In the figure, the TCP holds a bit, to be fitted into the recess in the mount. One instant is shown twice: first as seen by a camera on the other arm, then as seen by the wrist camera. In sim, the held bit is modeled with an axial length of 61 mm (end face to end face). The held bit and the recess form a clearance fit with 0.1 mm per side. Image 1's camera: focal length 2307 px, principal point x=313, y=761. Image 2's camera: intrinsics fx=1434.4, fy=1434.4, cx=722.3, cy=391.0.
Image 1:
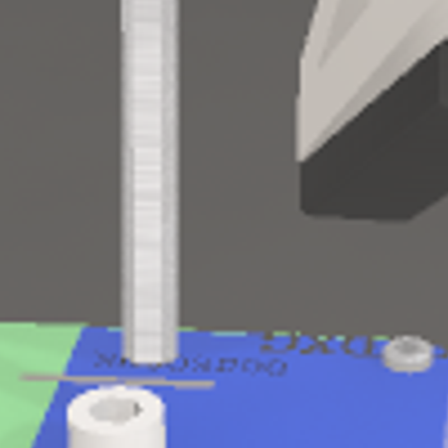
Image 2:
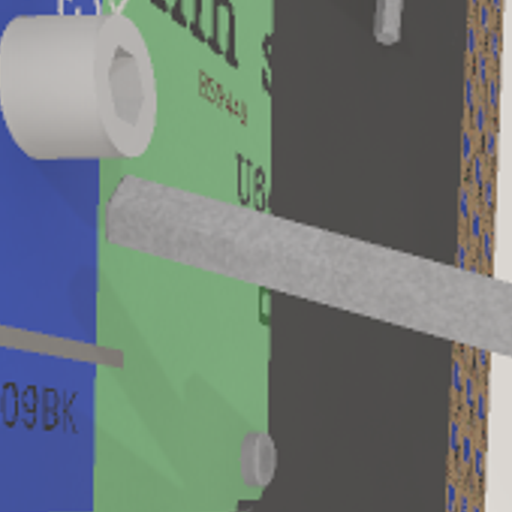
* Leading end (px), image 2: x=122, y=209
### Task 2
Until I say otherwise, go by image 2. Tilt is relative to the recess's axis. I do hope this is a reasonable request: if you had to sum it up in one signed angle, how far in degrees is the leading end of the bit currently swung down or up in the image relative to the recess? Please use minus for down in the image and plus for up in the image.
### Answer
+16.1°
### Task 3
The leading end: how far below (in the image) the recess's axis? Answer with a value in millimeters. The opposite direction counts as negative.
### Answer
8.7
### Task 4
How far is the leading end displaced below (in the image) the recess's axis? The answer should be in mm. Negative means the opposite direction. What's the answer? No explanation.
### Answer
8.7
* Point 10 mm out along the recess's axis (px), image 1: x=108, y=324
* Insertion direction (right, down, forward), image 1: [0.02, 0.79, 0.62]
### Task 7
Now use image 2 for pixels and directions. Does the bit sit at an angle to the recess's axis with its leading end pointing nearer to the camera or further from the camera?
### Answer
Further
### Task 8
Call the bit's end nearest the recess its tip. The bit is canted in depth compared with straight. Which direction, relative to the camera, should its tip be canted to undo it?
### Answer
Toward the camera
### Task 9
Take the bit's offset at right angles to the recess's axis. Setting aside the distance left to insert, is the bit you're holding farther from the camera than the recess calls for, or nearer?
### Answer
Nearer
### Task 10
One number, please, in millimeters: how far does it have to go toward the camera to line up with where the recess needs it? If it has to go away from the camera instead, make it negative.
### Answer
-4.3 mm
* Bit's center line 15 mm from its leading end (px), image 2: x=322, y=266
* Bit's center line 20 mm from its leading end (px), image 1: x=149, y=172
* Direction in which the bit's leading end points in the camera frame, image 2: [-0.96, -0.27, 0.05]
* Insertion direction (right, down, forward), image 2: [-1.00, 0.01, 0.03]
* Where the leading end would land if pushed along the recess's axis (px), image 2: x=111, y=209
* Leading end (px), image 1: x=150, y=361
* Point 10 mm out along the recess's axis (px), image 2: x=262, y=83
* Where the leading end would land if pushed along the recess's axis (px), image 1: x=150, y=367
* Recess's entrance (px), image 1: x=115, y=409
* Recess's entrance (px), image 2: x=126, y=86
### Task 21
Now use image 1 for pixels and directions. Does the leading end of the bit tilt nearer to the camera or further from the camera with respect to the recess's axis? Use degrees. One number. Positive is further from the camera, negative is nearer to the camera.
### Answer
-16.3
